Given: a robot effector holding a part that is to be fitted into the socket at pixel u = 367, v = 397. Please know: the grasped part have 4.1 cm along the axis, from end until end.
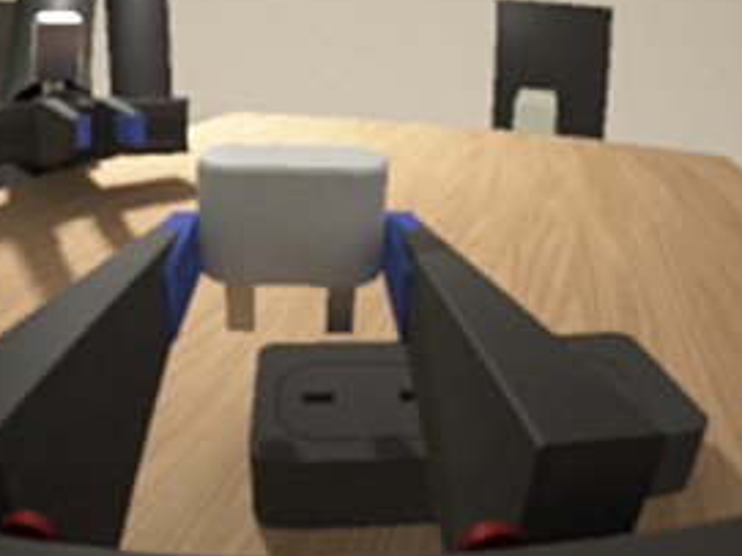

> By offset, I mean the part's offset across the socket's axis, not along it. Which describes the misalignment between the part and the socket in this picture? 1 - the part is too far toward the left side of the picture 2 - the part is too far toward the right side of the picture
1

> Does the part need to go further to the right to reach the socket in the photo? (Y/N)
Y

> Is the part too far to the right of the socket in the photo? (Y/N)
N

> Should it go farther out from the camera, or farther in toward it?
Farther in toward the camera, 6.7 mm.

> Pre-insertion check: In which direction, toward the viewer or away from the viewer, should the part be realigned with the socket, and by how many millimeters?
Toward the viewer, 6.7 mm

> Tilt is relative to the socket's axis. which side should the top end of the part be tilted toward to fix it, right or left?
left

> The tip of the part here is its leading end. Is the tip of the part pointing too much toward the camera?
No
